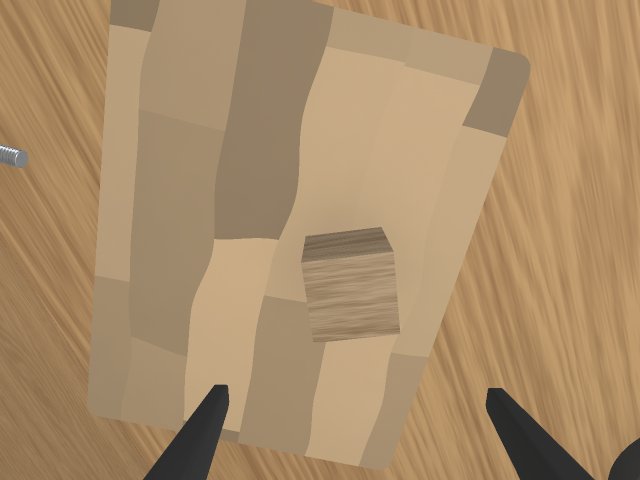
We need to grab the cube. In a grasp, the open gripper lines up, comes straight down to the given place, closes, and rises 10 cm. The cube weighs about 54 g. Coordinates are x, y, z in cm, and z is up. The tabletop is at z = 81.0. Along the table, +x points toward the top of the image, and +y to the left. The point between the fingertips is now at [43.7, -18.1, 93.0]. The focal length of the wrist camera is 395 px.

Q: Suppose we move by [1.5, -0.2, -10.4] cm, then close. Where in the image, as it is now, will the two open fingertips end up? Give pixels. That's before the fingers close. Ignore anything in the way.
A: [274, 245] and [420, 246]

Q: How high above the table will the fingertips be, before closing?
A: 1.5 cm

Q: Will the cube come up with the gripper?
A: Yes
